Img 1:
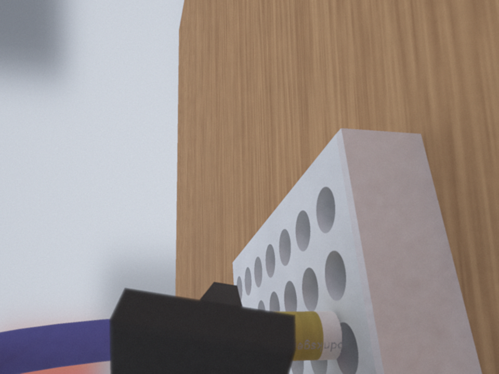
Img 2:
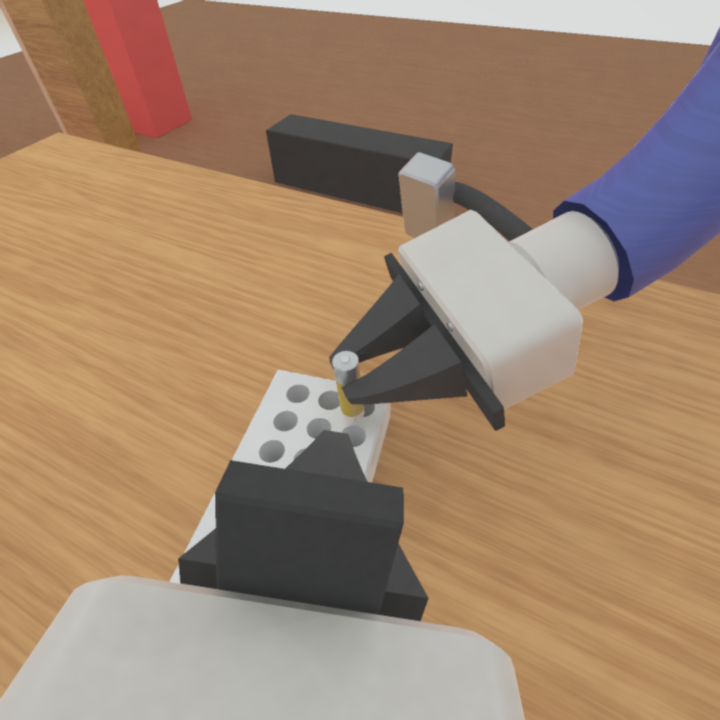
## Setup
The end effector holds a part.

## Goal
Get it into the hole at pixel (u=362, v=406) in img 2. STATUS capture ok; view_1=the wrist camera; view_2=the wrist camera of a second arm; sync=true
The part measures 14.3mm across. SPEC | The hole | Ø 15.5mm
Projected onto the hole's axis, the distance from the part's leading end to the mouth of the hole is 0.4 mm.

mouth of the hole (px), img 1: (345, 349)
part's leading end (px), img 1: (333, 335)
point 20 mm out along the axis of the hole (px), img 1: (280, 353)
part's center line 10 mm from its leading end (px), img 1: (302, 335)
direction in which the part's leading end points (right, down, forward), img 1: [0.97, 0.06, 0.23]
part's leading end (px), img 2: (352, 413)
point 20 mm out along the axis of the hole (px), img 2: (362, 387)
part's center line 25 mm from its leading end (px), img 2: (349, 388)
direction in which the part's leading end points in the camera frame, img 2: [0.07, 0.66, 0.75]
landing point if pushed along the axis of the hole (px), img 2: (352, 413)
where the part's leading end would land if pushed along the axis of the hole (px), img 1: (334, 335)

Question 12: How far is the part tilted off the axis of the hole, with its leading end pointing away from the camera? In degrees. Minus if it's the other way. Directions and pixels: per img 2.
0.0

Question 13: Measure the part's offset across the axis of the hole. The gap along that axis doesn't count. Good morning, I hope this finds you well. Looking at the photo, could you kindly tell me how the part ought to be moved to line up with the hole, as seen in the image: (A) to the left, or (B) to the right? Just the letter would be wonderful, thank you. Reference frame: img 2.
B

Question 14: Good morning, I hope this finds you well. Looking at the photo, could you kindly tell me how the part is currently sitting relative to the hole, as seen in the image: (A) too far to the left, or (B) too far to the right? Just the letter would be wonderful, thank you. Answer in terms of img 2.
A

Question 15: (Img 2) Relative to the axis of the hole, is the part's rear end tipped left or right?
left

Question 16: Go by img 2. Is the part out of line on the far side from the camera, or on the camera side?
On the camera side, 4.5 mm.

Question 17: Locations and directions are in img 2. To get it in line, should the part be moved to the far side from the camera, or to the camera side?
To the far side from the camera, 4.5 mm.

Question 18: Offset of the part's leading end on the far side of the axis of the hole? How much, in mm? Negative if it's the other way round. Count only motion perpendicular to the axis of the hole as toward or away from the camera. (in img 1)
6.6

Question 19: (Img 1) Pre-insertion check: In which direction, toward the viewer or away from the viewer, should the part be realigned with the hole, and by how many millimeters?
Toward the viewer, 6.6 mm
